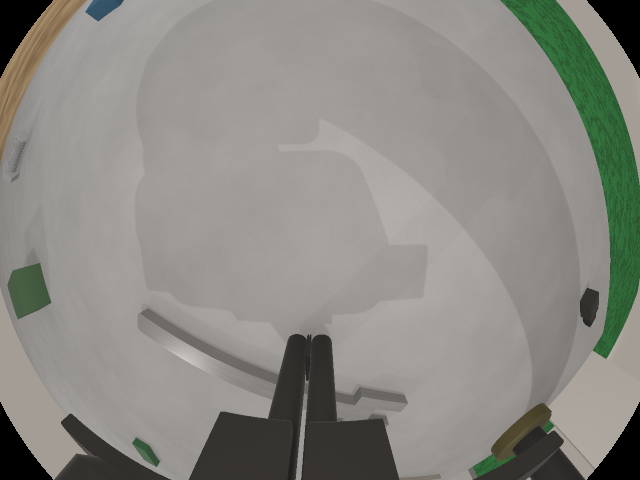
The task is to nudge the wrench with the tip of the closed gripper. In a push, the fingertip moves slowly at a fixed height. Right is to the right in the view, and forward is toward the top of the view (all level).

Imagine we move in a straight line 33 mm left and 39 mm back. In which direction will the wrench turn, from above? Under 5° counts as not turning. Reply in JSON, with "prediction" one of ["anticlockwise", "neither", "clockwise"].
{"prediction": "anticlockwise"}
